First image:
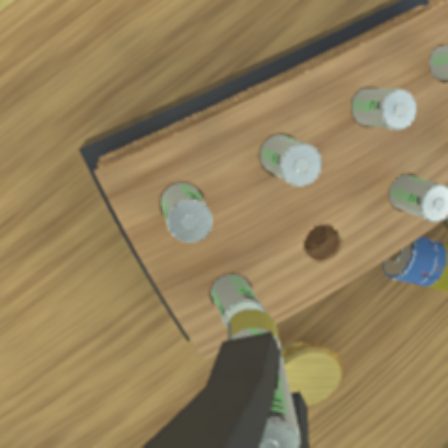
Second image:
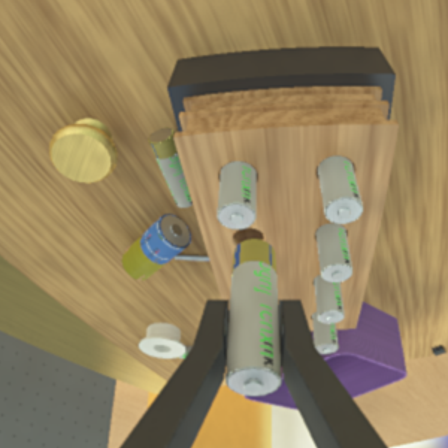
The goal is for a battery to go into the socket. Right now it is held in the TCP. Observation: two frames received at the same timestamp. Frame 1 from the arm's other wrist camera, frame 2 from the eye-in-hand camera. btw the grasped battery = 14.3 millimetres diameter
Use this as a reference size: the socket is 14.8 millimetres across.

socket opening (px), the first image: (323, 243)
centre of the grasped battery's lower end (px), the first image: (251, 327)
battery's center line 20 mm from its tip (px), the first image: (256, 366)
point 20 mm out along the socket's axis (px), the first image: (344, 259)
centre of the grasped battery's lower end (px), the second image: (254, 254)
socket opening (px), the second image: (248, 239)
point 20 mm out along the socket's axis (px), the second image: (248, 273)
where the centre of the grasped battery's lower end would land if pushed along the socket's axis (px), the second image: (254, 176)
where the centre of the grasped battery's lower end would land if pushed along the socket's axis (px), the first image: (224, 278)
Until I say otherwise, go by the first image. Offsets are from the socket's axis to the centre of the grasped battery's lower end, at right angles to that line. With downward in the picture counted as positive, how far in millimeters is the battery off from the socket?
+10.5 mm
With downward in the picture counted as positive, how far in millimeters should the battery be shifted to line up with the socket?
-10.5 mm
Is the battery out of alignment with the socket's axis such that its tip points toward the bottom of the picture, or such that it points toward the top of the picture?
up
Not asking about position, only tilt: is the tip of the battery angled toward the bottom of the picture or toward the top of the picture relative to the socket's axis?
up
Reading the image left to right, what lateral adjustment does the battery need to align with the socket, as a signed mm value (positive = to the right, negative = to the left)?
+38.0 mm
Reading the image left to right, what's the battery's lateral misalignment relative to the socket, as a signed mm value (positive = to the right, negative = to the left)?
-38.0 mm
